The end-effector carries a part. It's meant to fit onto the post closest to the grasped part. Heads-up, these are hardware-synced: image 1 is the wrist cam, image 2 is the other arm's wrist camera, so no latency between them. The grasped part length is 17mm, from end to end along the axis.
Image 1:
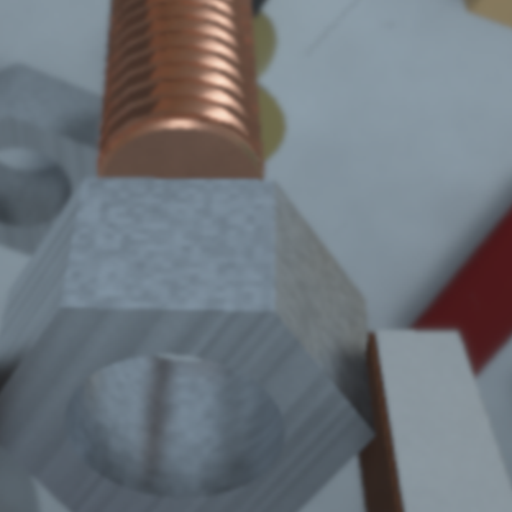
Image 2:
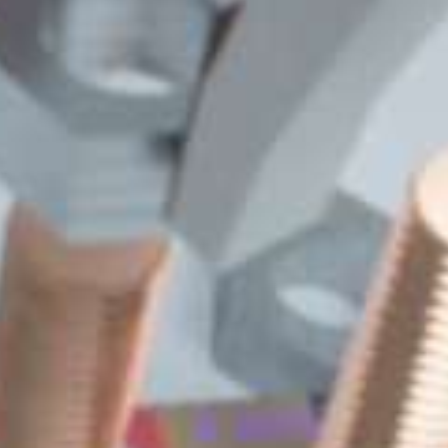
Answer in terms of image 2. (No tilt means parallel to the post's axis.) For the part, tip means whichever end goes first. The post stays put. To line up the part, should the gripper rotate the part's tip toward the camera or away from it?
Rotate the tip 3° away from the camera.

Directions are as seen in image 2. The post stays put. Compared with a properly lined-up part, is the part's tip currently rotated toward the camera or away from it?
The tip is rotated 3° toward the camera.

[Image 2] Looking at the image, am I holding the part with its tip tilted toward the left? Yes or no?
No

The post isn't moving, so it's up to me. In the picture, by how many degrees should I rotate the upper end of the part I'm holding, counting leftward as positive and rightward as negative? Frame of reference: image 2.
-3°

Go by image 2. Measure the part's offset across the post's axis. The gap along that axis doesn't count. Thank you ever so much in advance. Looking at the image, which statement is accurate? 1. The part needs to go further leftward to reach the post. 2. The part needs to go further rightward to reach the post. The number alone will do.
1

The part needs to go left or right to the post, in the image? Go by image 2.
Left

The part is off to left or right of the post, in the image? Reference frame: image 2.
Right
